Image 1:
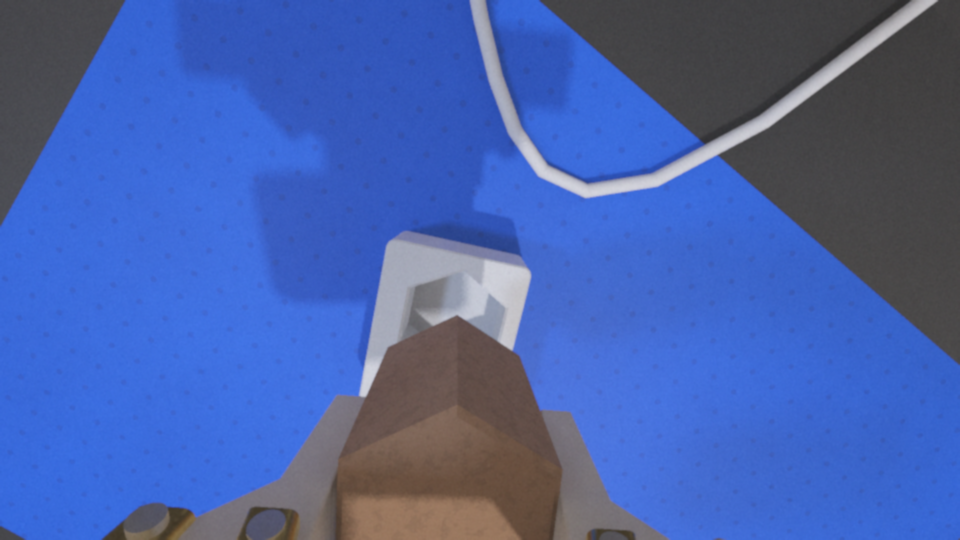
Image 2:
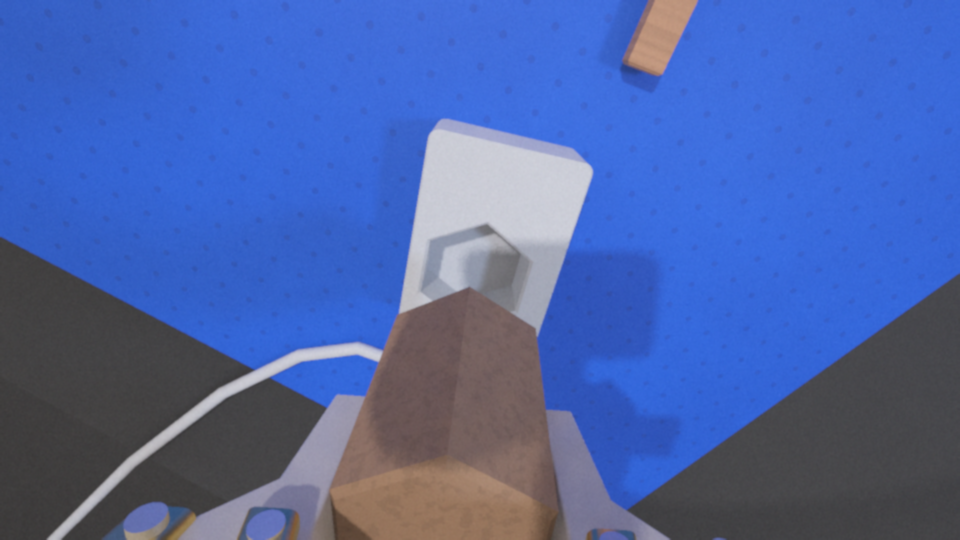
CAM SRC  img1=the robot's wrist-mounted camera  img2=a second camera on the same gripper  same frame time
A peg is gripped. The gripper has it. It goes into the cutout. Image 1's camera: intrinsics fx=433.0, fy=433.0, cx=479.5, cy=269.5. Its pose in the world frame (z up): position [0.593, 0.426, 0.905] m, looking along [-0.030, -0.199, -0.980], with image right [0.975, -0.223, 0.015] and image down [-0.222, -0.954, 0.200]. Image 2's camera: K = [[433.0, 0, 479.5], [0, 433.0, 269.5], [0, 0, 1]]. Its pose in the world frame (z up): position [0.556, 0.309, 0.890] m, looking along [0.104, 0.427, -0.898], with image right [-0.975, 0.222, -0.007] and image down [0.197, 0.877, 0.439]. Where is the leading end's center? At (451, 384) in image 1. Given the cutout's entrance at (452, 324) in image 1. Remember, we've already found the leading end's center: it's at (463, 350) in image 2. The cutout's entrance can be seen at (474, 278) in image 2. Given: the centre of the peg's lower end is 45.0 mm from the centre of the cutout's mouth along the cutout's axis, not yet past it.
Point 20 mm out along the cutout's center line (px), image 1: (449, 344)
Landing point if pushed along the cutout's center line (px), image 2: (469, 273)
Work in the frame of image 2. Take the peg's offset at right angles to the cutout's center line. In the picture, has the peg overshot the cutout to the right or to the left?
It has overshot to the left.
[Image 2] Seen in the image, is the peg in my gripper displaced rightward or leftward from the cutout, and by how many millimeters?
Leftward, 1.9 mm
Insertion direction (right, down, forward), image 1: [-0.02, -0.20, 0.98]
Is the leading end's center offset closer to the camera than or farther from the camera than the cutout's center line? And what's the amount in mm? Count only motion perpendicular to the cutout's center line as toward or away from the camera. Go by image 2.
Closer, 1.6 mm
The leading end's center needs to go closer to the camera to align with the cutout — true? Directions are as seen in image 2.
No
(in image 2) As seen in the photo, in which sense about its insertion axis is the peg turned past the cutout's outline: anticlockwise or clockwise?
anticlockwise
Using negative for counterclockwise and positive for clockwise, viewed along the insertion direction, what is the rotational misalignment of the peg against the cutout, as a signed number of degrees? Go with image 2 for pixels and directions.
-8°
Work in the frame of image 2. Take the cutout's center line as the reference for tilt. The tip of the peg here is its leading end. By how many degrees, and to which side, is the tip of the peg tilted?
2° to the right
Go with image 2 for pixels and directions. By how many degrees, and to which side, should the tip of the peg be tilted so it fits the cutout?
2° to the left
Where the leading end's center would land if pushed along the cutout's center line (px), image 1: (457, 329)
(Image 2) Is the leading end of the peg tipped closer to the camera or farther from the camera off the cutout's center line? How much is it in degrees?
Closer, 1 deg
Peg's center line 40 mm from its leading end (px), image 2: (447, 488)
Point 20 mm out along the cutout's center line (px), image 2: (473, 307)
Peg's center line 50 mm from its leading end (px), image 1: (447, 525)
